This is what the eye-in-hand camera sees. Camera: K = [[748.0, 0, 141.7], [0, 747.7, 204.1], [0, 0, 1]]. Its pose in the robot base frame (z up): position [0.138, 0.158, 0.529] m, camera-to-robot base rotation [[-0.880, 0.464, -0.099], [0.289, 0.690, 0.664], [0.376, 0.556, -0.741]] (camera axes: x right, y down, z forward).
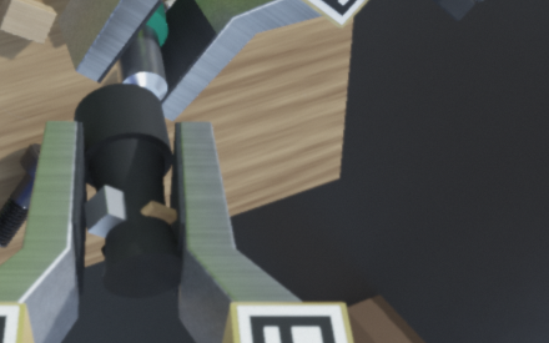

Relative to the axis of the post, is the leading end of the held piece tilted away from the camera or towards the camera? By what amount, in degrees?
0 degrees
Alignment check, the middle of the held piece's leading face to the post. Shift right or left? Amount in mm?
6.0 mm right
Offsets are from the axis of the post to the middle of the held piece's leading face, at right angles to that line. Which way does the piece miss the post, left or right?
left
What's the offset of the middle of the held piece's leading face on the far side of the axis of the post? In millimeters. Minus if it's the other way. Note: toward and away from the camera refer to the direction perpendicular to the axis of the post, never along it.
-7.1
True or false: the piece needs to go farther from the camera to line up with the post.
True
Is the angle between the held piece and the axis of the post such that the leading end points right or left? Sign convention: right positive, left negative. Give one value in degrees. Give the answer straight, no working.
-2
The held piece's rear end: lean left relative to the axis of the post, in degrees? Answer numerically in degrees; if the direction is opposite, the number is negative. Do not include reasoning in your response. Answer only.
-2
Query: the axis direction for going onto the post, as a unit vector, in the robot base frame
[-0.34, -0.19, -0.92]
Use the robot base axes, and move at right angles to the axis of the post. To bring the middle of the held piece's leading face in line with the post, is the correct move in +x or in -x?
-x
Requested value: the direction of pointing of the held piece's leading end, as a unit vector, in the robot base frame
[-0.30, -0.20, -0.93]
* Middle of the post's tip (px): (144, 96)
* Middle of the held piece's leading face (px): (118, 114)
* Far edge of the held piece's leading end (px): (122, 143)
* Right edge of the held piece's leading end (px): (162, 107)
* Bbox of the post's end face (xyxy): [129, 85, 159, 107]
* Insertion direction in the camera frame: [-0.10, -0.80, 0.59]
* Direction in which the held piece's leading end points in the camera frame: [-0.14, -0.80, 0.59]
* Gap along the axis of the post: 11.0 mm
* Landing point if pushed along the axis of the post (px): (113, 77)
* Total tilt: 2 degrees
